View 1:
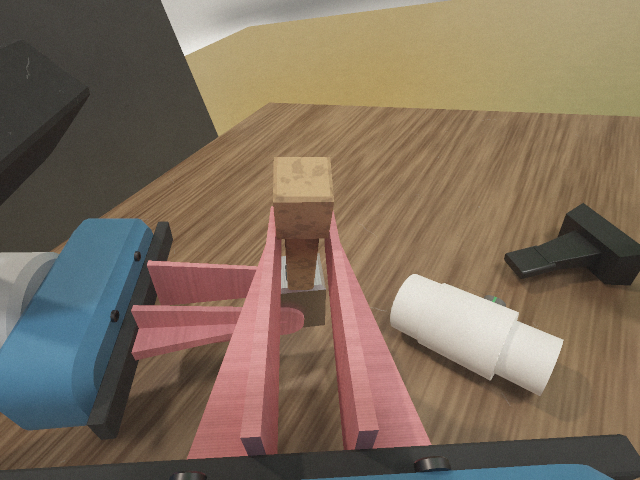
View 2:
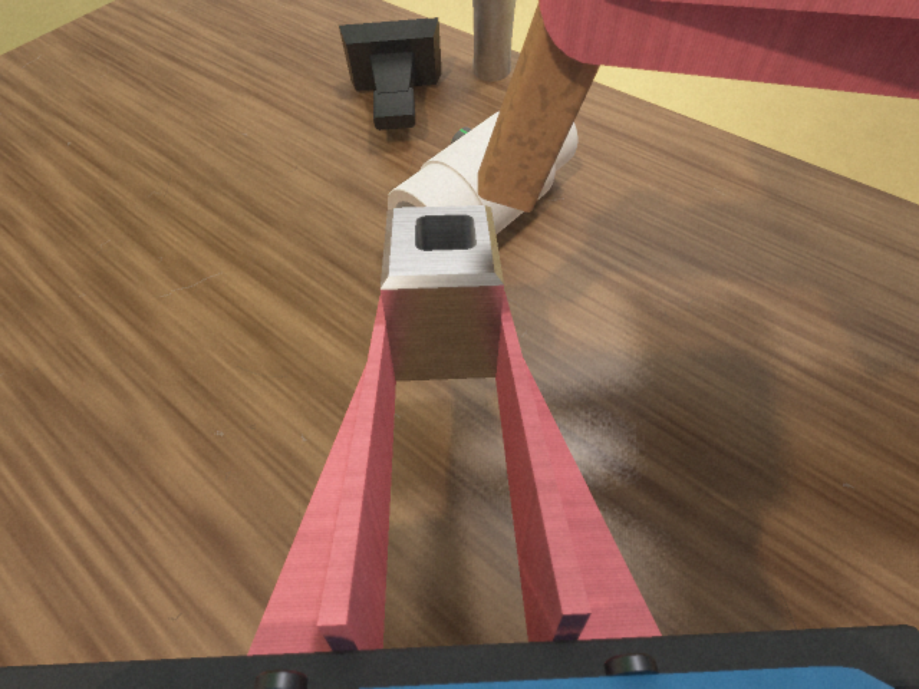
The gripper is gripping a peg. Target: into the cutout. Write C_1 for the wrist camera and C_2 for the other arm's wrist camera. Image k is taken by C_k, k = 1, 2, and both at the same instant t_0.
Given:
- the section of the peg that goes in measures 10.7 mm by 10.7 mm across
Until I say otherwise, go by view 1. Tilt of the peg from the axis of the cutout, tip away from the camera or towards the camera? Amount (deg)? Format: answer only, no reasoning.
17.4° away

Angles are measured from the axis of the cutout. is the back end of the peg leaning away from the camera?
no

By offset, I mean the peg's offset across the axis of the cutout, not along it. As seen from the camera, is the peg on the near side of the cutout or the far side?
near

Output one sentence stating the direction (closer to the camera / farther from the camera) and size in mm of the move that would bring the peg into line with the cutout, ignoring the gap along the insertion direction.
Move it 11.4 mm farther from the camera.

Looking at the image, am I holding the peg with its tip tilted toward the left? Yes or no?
Yes

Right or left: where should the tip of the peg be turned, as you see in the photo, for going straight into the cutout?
right

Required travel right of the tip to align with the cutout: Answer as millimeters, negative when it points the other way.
-0.6
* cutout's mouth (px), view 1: [298, 271]
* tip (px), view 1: [300, 277]
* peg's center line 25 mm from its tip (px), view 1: [301, 248]
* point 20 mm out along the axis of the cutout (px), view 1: [297, 239]
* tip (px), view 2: [504, 191]
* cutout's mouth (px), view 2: [445, 231]
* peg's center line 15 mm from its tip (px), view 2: [536, 112]
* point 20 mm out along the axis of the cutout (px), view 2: [442, 133]
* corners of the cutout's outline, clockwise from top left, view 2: [415, 215], [473, 213], [477, 249], [414, 251]
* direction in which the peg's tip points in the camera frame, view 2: [-0.29, 0.65, 0.70]
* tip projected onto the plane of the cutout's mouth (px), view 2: [501, 229]
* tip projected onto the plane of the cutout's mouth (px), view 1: [301, 291]
